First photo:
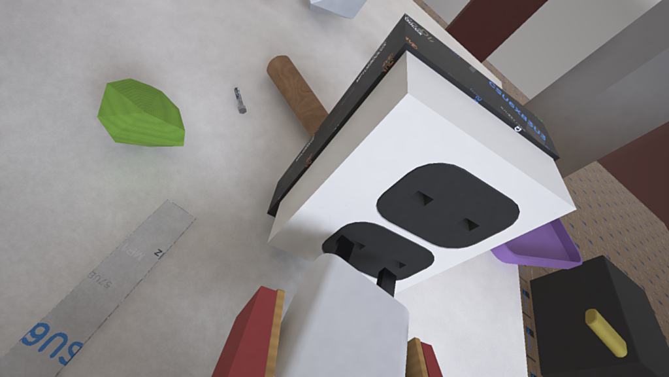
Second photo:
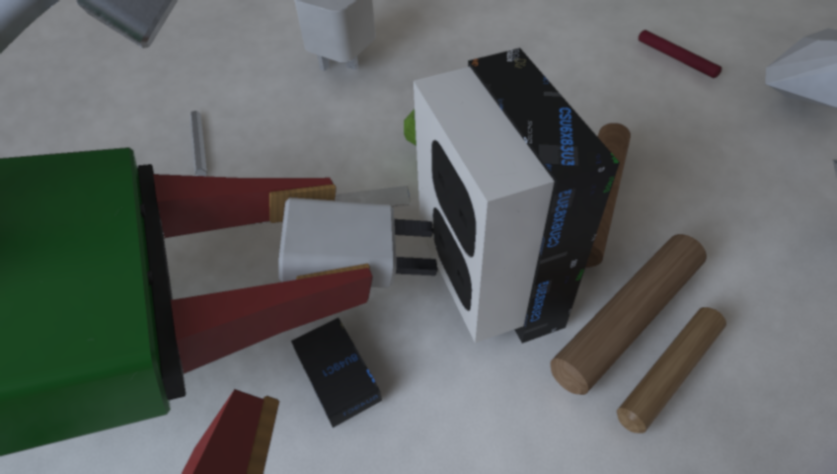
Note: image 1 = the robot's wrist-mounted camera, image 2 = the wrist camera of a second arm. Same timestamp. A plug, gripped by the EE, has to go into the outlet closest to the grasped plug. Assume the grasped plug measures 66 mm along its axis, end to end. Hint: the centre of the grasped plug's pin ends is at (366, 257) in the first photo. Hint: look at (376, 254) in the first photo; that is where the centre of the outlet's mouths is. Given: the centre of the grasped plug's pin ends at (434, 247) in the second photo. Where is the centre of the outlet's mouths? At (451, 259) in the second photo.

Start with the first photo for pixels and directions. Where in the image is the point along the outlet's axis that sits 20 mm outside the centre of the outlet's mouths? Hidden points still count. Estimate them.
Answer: (374, 299)
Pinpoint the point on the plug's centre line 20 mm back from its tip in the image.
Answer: (357, 293)
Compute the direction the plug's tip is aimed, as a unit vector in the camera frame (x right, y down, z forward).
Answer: [0.26, -0.46, 0.85]
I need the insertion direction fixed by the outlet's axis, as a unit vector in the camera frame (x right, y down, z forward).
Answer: [0.13, -0.73, 0.67]
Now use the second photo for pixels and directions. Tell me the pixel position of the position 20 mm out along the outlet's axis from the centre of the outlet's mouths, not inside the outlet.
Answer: (408, 272)
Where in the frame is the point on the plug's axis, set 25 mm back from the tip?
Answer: (378, 244)
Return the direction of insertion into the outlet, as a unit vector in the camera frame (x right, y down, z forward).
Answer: [0.94, -0.29, 0.19]
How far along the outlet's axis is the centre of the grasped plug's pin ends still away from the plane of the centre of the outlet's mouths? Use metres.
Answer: 0.0052 m
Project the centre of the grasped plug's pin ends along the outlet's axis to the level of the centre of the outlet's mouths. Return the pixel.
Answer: (445, 244)
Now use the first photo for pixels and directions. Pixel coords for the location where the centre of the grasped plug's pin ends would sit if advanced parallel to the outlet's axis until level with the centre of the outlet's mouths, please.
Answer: (367, 246)
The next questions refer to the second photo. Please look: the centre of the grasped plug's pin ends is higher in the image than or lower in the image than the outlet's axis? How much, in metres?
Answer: 0.0070 m higher
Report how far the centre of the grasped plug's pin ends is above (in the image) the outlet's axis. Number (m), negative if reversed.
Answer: +0.0070
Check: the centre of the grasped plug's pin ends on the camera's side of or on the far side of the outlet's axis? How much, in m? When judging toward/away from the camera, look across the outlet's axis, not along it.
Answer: 0.0018 m to the far side
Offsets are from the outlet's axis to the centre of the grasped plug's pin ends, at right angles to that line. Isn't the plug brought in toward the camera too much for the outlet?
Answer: No
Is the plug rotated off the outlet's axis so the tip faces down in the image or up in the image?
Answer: Down
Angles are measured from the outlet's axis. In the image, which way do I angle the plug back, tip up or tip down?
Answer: Tip up
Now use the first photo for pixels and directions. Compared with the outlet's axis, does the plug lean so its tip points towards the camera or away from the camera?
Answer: Away
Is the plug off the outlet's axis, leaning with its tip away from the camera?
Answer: Yes
